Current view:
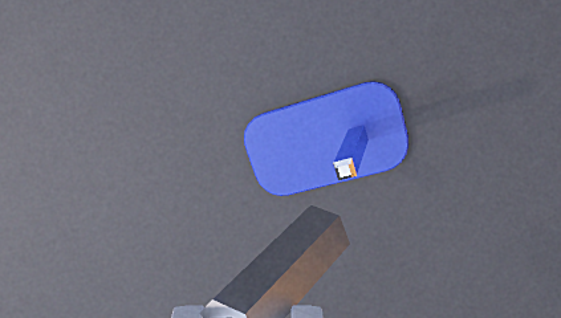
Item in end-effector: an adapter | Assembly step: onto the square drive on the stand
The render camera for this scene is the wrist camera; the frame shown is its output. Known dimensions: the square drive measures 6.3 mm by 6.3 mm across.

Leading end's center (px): [322, 232]
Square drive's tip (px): [344, 170]
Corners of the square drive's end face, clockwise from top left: [334, 165], [349, 161], [354, 176], [338, 180]
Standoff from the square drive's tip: 53.5 mm
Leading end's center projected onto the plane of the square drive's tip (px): [349, 162]
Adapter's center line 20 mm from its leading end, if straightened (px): [308, 269]
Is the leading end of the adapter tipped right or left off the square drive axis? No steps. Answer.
Right
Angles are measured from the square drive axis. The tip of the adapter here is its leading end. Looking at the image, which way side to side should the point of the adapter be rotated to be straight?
Left
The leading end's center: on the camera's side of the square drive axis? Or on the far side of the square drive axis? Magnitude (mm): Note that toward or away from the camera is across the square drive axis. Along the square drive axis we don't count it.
3.2 mm to the camera's side
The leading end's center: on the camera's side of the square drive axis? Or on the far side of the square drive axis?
Camera's side
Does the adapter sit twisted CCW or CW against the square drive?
It sits twisted 3° CCW.
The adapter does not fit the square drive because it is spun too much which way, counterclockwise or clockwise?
counterclockwise
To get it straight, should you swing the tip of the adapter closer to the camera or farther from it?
farther
